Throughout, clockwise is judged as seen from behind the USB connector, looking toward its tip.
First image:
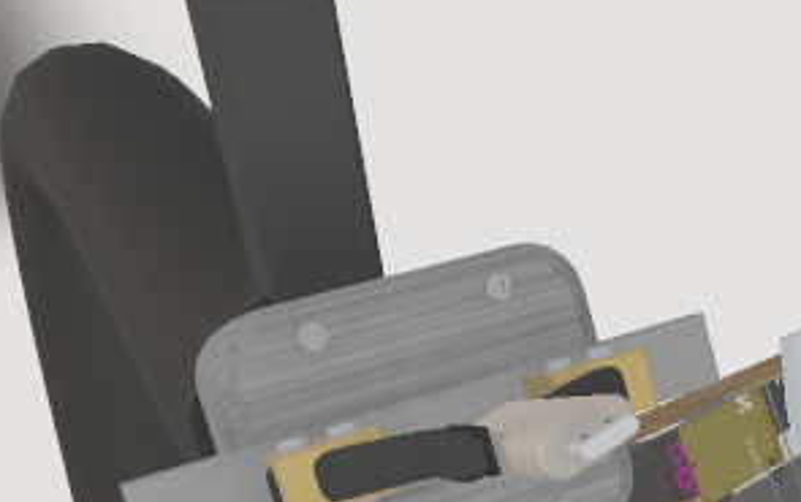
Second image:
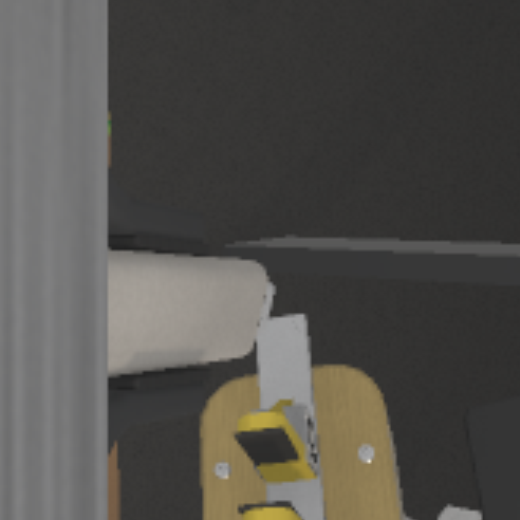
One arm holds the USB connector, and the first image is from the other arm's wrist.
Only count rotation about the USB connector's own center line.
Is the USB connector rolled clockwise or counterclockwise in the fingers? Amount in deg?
Clockwise, 14.7°
